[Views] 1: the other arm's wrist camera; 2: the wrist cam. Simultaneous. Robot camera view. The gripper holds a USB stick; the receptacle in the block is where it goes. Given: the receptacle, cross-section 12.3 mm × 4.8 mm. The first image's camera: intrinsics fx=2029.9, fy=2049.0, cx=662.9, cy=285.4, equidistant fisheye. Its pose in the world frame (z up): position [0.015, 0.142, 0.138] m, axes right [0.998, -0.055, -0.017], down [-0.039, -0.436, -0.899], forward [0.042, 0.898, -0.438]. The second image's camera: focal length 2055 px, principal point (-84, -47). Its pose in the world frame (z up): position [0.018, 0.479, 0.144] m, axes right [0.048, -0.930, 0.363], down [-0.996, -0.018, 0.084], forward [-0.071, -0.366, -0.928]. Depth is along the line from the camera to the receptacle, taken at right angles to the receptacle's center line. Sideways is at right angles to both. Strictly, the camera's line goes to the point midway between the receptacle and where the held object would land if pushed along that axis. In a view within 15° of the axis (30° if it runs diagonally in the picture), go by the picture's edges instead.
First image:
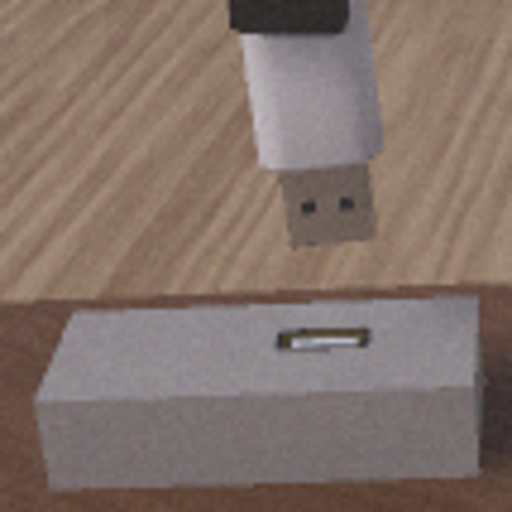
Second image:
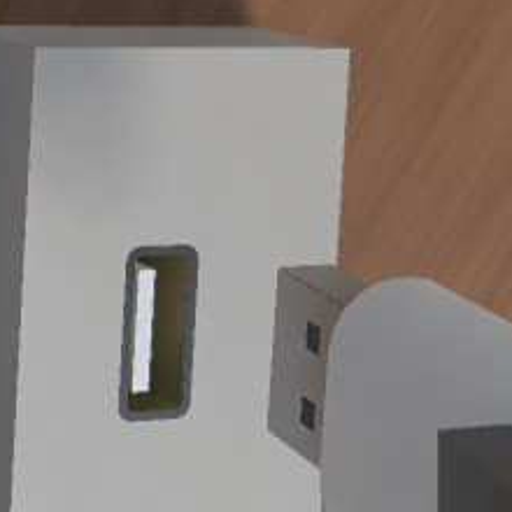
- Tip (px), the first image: (334, 238)
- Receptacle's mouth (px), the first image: (323, 339)
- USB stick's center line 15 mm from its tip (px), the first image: (319, 136)
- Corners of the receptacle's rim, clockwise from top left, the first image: (283, 332), (366, 329), (364, 345), (279, 348)
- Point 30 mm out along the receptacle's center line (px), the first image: (304, 144)
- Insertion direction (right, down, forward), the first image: [0.02, 0.90, 0.44]
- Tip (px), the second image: (299, 347)
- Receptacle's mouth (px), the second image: (158, 333)
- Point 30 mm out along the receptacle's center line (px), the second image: (379, 452)
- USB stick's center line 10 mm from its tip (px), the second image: (372, 395)
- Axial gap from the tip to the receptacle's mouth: 16.7 mm
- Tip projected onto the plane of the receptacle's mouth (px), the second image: (184, 291)
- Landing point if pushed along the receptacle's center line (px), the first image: (344, 344)
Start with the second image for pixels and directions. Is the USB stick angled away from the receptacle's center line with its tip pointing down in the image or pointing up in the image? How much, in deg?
4° up
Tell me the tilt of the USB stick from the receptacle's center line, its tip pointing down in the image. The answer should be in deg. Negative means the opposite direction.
-4
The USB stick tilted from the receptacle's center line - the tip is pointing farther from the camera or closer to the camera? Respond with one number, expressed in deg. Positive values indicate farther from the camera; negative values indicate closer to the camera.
1
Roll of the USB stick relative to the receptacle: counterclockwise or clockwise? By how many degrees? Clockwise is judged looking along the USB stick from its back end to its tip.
1° counterclockwise
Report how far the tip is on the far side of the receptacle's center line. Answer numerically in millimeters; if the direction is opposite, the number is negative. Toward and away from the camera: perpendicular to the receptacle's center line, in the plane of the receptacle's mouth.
0.5
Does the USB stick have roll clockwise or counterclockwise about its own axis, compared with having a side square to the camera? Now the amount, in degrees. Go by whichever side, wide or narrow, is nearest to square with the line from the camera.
33° counterclockwise
